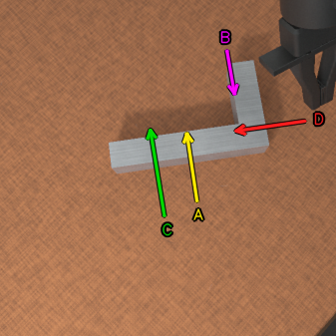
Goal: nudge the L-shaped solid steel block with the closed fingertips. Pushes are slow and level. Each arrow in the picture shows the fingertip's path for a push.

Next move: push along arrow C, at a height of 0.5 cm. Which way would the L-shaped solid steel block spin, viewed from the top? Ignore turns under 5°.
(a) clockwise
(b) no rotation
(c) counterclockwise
a
